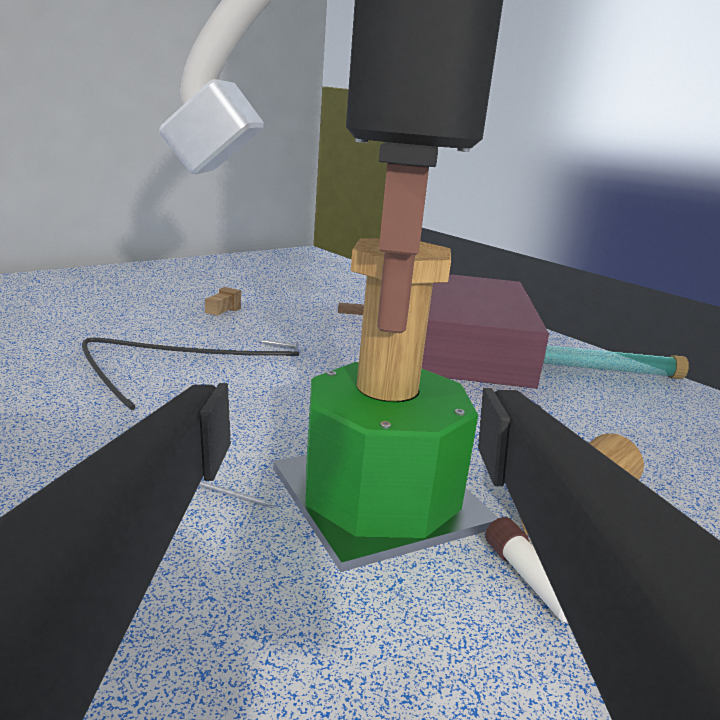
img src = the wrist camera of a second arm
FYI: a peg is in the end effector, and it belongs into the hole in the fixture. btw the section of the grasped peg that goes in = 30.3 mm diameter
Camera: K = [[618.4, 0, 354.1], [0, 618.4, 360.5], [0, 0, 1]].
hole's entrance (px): (388, 388)
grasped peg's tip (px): (387, 386)
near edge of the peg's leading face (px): (385, 400)
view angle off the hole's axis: 65°
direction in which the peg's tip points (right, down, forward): [-0.08, 0.92, 0.39]
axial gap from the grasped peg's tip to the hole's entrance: 1 mm
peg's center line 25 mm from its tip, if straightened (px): (392, 338)
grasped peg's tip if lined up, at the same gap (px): (388, 385)
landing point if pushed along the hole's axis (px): (387, 388)
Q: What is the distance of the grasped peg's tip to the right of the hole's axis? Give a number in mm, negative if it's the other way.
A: 0
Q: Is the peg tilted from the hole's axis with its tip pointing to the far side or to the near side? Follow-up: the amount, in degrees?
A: far side, 1°
